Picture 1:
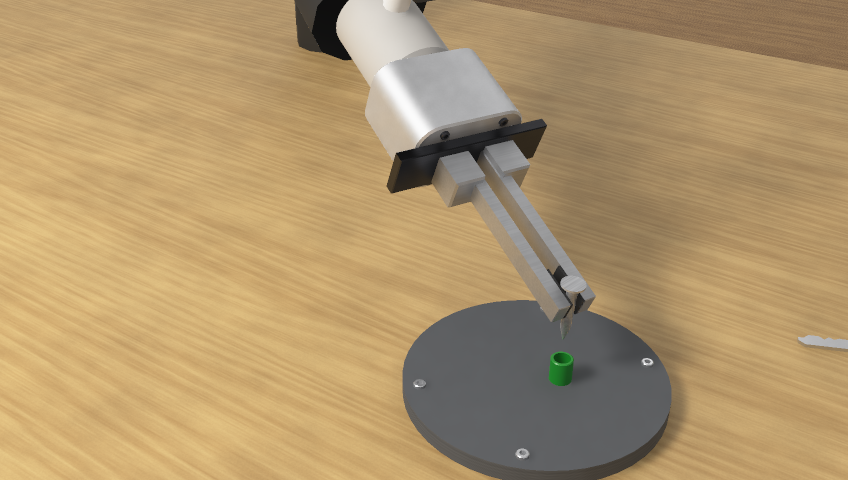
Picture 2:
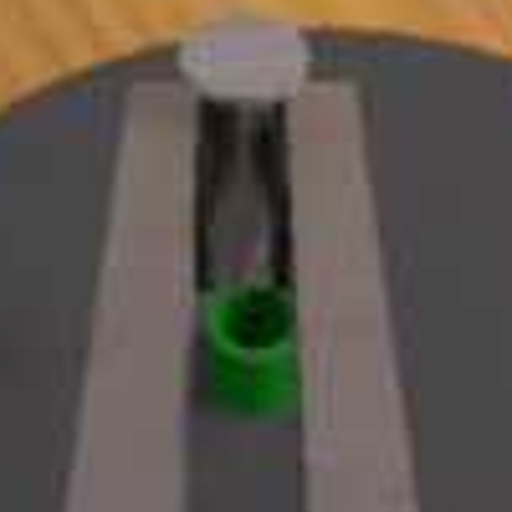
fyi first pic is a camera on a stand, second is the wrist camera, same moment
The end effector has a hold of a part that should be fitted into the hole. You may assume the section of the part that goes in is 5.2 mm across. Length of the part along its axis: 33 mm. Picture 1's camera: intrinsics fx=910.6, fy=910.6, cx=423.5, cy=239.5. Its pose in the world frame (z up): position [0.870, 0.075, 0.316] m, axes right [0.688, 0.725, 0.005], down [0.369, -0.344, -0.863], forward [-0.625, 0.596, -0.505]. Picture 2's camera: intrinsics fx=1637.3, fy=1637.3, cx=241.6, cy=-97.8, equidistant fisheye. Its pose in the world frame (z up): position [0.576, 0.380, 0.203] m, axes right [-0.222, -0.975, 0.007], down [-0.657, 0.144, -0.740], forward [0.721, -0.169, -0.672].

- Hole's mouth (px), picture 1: (562,358)
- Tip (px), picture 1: (563,339)
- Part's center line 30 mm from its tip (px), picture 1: (572,288)
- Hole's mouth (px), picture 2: (254,317)
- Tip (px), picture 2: (238,295)
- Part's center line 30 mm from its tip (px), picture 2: (243,79)
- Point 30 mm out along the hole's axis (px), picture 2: (259,141)
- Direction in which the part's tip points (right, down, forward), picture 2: [-0.02, 0.81, 0.59]
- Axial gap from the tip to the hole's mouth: 8.5 mm
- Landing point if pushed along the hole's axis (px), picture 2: (238,340)
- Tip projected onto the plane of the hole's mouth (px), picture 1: (561,353)

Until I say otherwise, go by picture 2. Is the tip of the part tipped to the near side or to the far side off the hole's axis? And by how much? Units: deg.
Near side, 6.4°

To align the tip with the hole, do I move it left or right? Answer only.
Right

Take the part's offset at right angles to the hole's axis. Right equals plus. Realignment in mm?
1.8 mm

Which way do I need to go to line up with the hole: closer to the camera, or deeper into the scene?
Deeper into the scene.
